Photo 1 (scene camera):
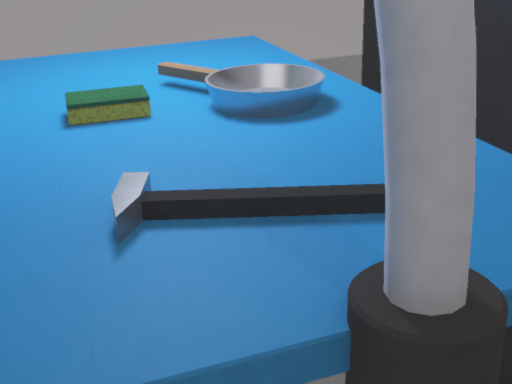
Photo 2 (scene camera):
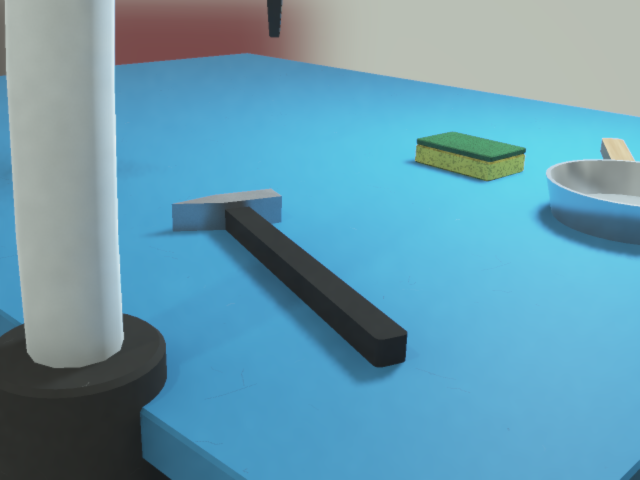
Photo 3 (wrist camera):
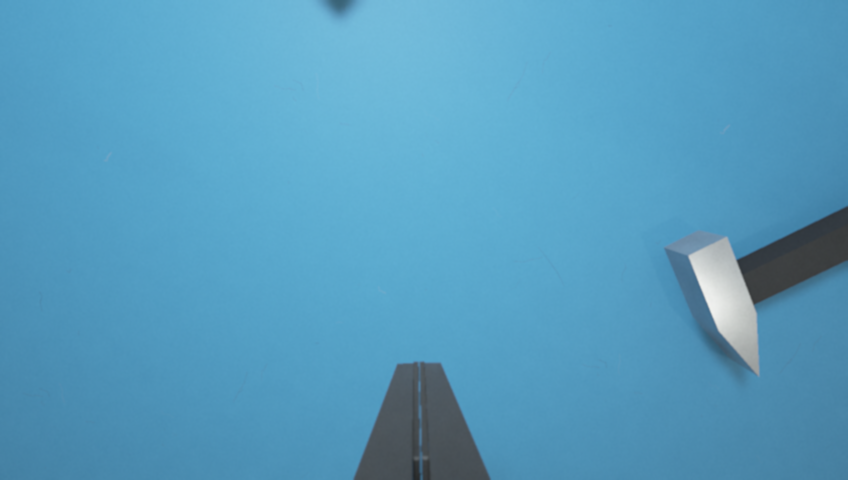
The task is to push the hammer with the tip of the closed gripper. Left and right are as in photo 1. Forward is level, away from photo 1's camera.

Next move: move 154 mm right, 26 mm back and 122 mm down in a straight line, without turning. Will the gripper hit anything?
No.
